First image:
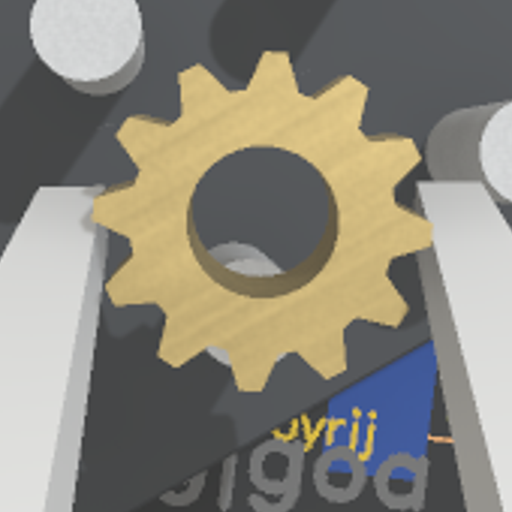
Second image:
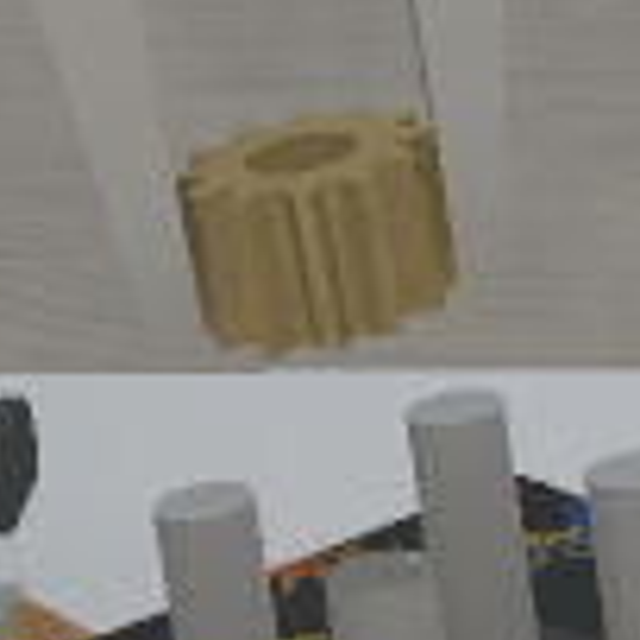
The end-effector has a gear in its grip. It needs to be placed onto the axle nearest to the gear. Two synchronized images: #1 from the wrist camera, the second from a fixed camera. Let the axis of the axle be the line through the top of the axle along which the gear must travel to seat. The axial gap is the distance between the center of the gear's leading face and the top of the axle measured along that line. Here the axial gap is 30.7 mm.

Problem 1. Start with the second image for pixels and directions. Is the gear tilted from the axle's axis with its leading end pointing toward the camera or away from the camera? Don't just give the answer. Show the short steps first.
If it were straight, the gear would be seen about 72° from end-on
It's seen about 70° from end-on
Its rear end leans 72 - 70 = 2° toward the camera, so its leading end points away from the camera
Answer: away

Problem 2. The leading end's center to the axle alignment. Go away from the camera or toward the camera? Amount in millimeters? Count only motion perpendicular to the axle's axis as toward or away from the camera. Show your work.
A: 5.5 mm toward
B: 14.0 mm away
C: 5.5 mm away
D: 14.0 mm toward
Leading end at (331, 305), axle at (377, 570)
Gap along the axis ≈ 30.7 mm
Pushed straight on, it lands at (366, 532)
Its miss has a component of 39.5 px away from the camera
Scale that way ≈ 2.82 px/mm
Offset = 39.5 / 2.82 = 14.0 mm
Answer: D

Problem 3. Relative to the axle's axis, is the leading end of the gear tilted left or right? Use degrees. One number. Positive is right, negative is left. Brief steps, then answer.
Leading end at (331, 305)
20 mm back along its center line: (302, 157)
If it were straight, that would be at (308, 154)
The difference has a component of 6.8 px left
At about 7.95 px/mm, that's 6.8 / 7.95 = 0.9 mm
Its rear end leans asin(0.9 / 20) = 3° that way, so its leading end points right
Answer: 3
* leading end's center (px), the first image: (260, 208)
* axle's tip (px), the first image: (248, 314)
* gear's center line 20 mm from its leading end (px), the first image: (262, 221)
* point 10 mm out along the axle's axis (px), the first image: (253, 321)
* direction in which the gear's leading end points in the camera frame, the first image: [-0.01, -0.03, 1.00]
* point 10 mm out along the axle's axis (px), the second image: (366, 495)
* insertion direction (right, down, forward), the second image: [0.14, 0.96, 0.25]
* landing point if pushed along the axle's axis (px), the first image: (246, 202)

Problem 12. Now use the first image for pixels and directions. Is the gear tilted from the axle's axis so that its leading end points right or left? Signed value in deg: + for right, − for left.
3
